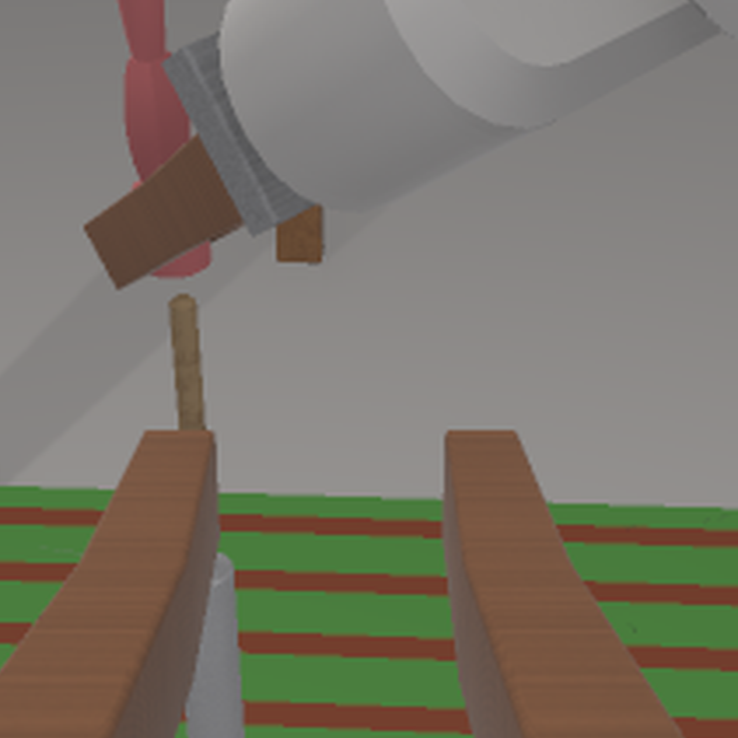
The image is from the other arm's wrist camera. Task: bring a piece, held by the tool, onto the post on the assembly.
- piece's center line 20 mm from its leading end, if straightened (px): [169, 164]
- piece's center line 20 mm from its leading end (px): [164, 167]
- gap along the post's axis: 6.4 mm
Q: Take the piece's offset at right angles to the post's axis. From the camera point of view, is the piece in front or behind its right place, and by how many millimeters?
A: Behind, 2.8 mm
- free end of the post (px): [182, 297]
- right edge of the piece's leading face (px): [212, 258]
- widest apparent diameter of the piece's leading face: 70 px
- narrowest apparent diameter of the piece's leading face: 33 px
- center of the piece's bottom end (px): [177, 262]
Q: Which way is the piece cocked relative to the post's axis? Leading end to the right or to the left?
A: right
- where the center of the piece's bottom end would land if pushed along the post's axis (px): [179, 291]
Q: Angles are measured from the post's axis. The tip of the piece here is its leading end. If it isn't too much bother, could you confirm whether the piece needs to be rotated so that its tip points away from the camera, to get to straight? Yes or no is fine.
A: No
